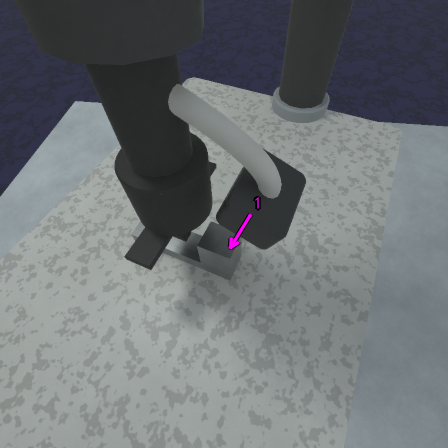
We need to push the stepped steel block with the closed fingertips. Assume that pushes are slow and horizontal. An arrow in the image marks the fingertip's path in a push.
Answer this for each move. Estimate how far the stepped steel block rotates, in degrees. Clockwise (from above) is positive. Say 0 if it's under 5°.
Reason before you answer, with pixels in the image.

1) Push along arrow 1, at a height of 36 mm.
Center of mass: (198, 246)
Path: (250, 214) to (230, 247)
Looking along the push, its line passes 35 mm left of the center of mass.
Pushing on the left turns it clockwise.
Answer: 19
